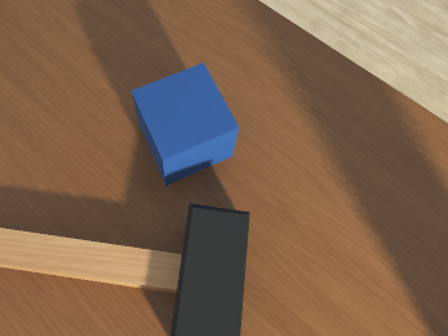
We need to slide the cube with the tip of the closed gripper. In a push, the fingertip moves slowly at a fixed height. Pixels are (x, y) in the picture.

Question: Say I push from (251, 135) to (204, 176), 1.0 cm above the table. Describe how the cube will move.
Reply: It slides, and turns clockwise by about 35° (seen from above).
